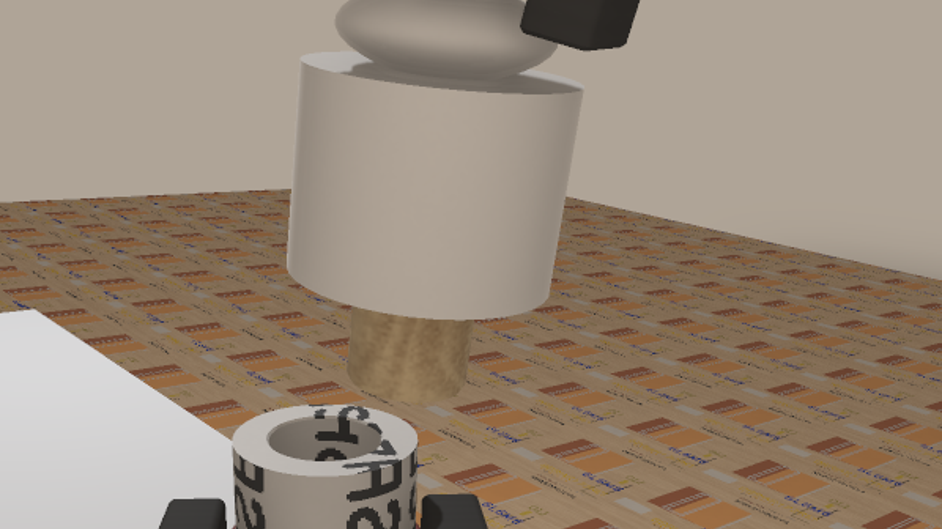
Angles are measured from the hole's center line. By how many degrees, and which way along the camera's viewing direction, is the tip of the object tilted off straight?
3° away from the camera
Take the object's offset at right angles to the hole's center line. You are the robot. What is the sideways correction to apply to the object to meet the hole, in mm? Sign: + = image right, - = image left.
-11.2 mm
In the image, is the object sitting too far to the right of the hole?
Yes
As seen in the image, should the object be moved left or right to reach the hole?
Left
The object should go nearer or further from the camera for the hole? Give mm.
Further, 6.7 mm.
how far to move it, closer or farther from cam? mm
farther, 6.7 mm
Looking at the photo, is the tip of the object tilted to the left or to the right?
To the left.
